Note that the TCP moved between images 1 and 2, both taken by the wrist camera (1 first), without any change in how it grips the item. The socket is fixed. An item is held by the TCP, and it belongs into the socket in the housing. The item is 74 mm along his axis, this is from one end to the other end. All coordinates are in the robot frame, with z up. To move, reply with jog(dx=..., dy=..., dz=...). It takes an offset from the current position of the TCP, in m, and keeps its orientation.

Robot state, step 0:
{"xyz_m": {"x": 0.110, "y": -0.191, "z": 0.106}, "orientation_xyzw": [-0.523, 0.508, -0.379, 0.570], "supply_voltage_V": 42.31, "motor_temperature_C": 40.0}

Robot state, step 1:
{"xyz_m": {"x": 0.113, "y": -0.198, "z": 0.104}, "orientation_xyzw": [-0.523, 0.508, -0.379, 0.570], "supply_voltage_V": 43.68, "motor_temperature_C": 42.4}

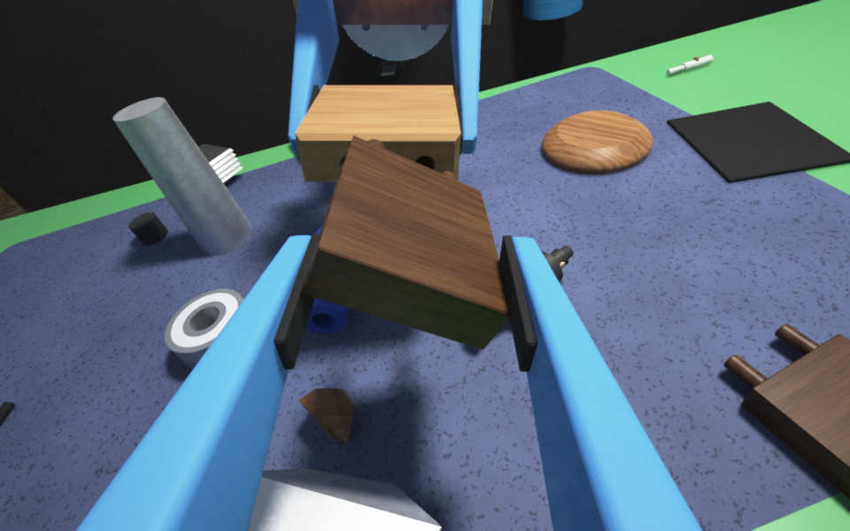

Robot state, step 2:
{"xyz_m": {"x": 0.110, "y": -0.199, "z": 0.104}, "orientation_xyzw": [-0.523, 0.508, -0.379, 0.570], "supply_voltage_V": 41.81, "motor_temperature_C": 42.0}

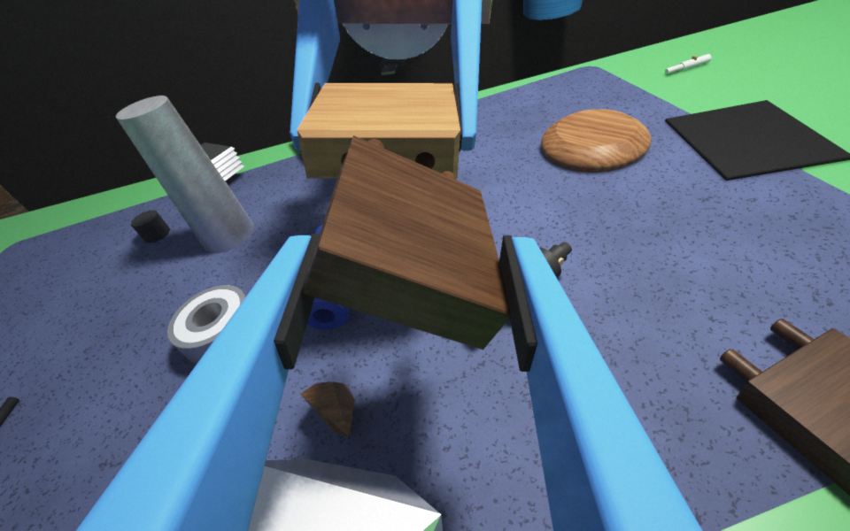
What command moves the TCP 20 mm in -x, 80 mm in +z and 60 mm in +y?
jog(dx=-0.020, dy=0.060, dz=0.080)
